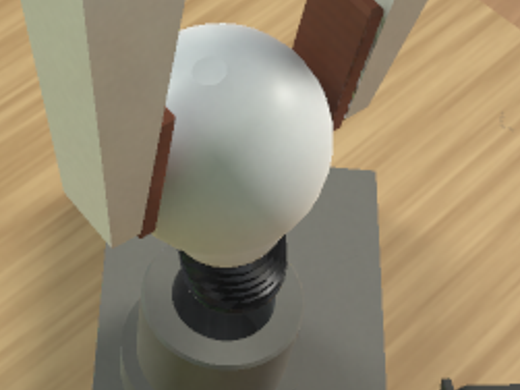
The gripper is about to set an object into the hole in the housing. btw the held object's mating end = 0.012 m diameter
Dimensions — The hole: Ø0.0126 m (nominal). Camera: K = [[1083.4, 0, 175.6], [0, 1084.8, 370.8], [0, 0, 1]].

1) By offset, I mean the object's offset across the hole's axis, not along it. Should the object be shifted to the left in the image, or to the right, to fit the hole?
It should be shifted to the left.
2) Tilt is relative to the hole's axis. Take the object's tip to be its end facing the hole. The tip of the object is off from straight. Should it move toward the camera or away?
toward
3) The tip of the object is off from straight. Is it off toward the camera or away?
away
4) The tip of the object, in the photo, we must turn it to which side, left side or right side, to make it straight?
left
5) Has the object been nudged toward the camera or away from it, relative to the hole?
Toward it
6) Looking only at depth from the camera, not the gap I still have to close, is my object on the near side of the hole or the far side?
It's on the near side.
